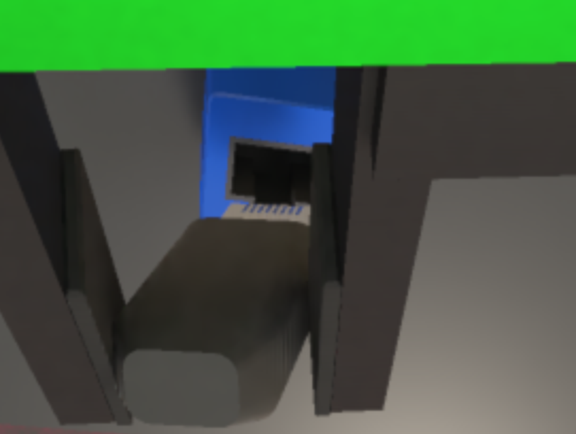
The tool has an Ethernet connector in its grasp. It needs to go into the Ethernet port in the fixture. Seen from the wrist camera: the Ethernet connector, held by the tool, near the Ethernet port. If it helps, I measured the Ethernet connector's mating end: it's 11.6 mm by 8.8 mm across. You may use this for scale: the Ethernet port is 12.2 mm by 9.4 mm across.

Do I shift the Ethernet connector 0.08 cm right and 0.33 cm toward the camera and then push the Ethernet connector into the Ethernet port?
Not yet. Swing the Ethernet connector's back end 12° right and 7° away from the camera, pivoting on its leading end. Turn it 9° clockwise, as seen from its back end. Then make that move, and push it straight in.
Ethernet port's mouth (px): (277, 174)
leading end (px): (276, 229)
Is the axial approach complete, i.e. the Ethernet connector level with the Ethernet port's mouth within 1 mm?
no
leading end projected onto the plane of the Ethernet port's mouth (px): (273, 197)
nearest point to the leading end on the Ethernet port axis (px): (280, 205)
